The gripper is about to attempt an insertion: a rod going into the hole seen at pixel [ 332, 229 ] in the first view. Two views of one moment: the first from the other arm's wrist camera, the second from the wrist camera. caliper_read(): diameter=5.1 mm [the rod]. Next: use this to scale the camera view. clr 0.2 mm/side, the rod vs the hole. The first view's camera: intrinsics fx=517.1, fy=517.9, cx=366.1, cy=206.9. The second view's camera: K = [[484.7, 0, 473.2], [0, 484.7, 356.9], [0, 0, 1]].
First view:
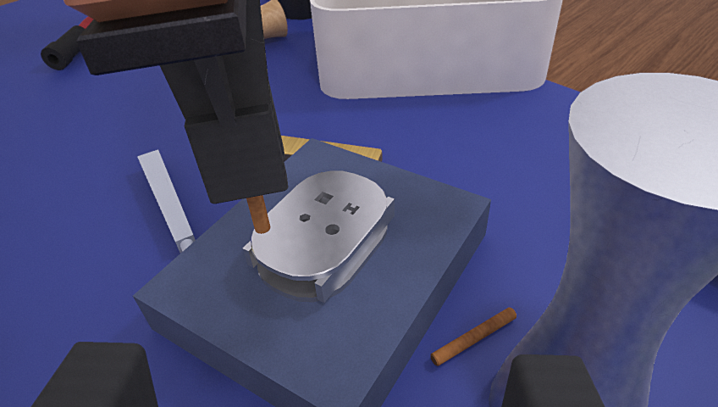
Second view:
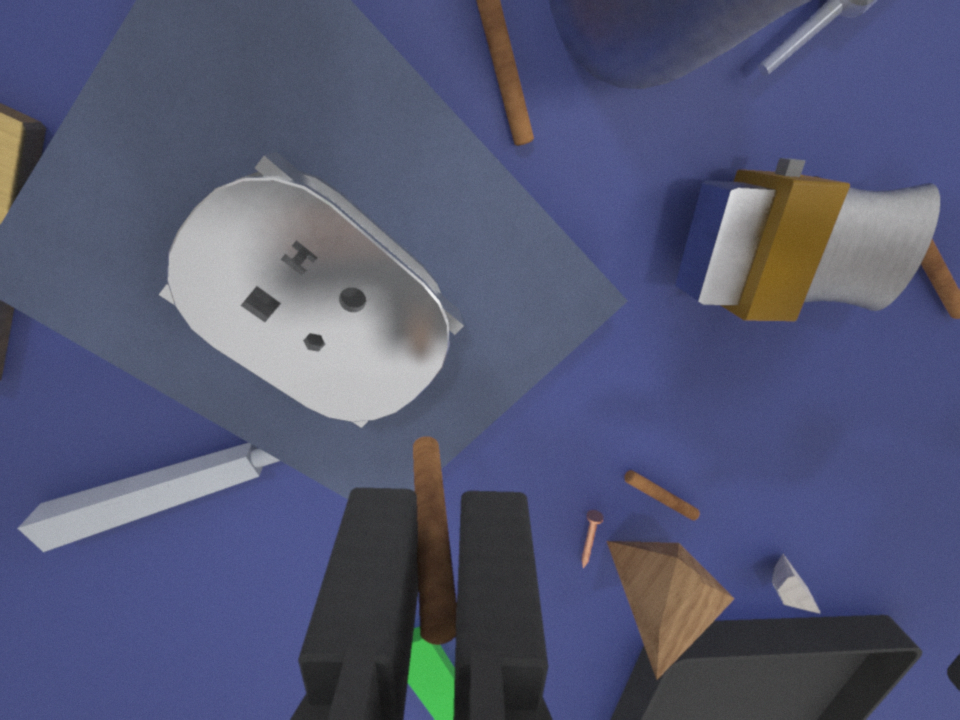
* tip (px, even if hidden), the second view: [425, 445]

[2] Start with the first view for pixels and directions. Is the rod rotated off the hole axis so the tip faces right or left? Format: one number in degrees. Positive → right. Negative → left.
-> 0
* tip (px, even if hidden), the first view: [262, 229]
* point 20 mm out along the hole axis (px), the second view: [341, 340]
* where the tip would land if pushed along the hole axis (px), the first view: [273, 268]
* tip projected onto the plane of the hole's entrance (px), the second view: [422, 392]
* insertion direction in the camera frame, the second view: [-0.12, -0.46, 0.88]

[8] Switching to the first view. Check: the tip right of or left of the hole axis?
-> left

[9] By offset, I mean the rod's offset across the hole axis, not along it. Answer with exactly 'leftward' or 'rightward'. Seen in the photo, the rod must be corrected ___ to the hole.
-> rightward

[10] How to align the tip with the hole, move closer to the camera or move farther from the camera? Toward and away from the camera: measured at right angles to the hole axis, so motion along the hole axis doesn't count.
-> farther

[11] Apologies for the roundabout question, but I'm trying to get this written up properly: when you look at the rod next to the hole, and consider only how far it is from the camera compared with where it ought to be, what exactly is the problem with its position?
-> It's too close to the camera
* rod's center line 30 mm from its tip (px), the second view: [435, 573]
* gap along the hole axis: 20.0 mm
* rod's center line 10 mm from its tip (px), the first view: [257, 207]
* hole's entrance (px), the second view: [352, 300]

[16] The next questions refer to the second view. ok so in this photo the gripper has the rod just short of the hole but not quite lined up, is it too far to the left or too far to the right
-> too far to the right
